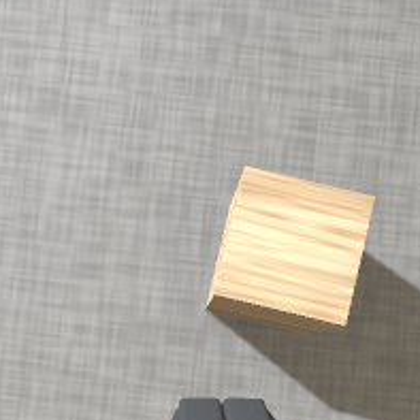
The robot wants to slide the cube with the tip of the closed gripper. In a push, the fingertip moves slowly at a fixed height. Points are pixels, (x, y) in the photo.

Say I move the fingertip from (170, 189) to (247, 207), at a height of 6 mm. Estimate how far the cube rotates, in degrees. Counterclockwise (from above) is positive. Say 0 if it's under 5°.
-12
